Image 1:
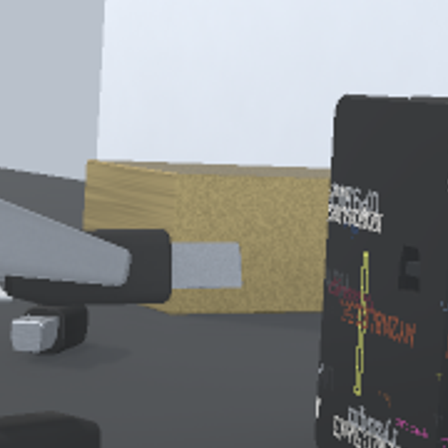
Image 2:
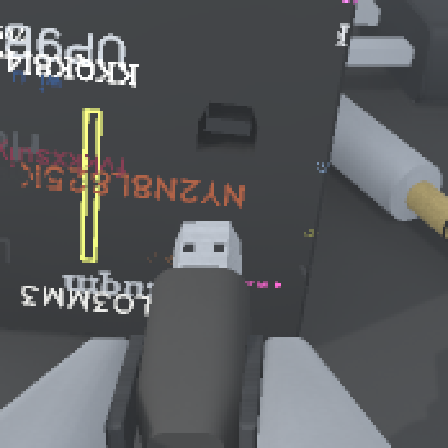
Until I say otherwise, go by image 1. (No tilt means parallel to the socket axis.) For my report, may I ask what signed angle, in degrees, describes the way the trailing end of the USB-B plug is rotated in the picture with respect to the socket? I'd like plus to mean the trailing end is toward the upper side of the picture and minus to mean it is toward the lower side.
-2°
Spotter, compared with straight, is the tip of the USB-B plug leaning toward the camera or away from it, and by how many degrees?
Toward the camera, 2°
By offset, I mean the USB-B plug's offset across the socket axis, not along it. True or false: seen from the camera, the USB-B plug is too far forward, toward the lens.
False
